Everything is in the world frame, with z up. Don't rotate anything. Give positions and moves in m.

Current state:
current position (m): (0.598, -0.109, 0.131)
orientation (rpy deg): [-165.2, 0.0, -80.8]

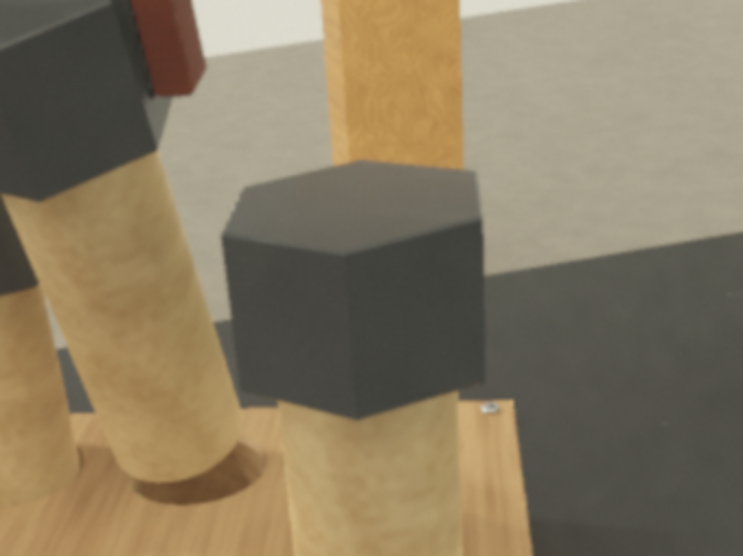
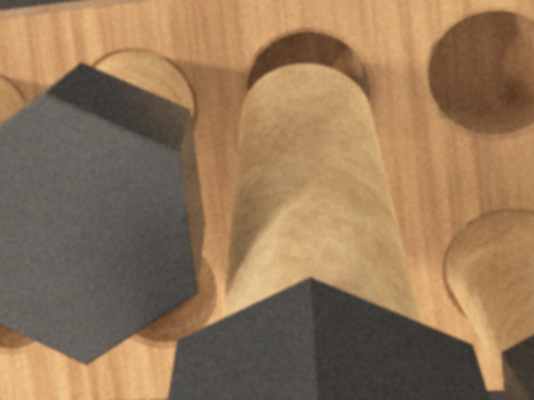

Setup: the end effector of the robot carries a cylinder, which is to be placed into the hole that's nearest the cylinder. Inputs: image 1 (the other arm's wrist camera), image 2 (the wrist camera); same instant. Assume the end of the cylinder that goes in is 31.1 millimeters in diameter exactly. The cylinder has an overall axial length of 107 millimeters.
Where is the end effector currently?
(0.598, -0.109, 0.131)
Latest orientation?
[-165.2, 0.0, -80.8]
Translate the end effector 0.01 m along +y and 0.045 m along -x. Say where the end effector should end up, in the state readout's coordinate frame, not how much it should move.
(0.553, -0.099, 0.131)
